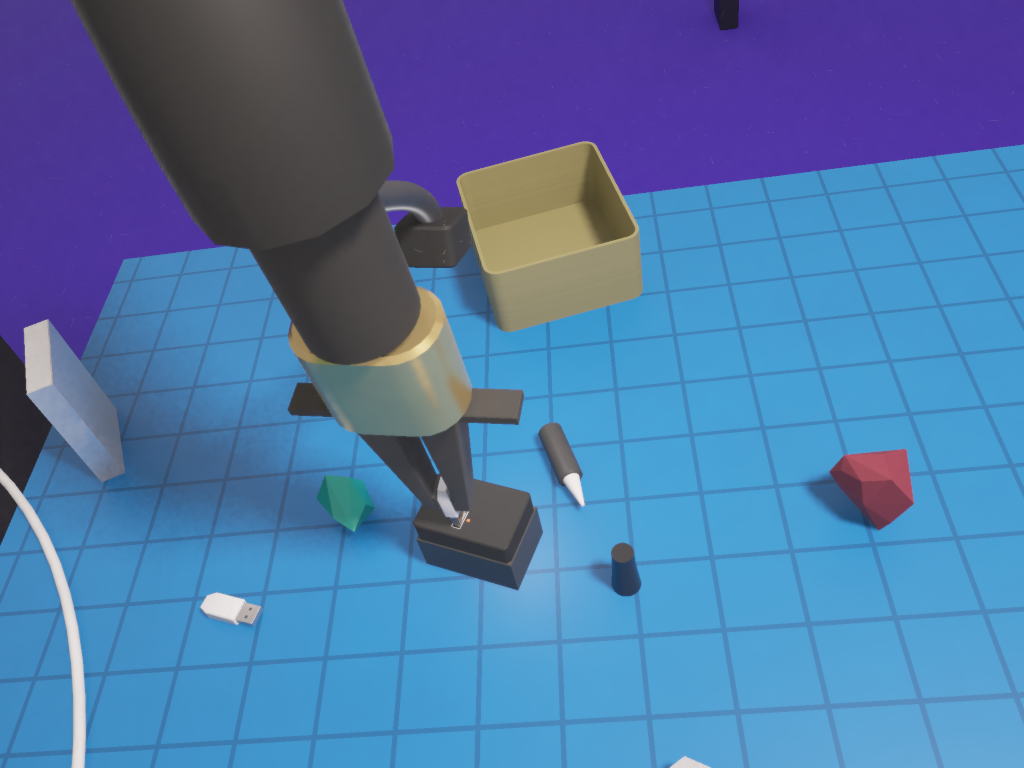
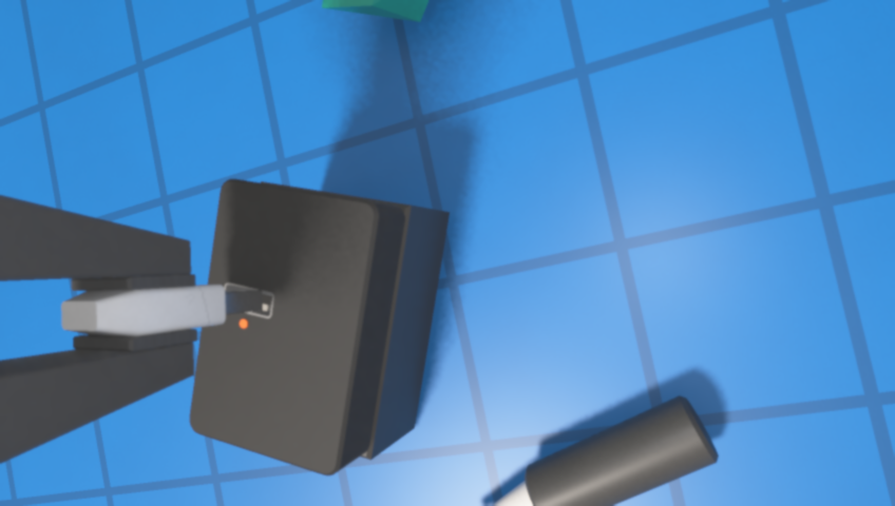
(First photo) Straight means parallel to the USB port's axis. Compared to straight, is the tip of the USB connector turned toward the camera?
No
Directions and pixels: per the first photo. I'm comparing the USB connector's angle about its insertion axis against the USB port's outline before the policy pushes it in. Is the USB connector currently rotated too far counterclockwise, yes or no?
Yes.
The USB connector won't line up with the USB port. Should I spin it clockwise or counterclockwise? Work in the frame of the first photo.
Spin it 12° clockwise.
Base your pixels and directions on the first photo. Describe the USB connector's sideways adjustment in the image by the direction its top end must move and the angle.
Right, 3°
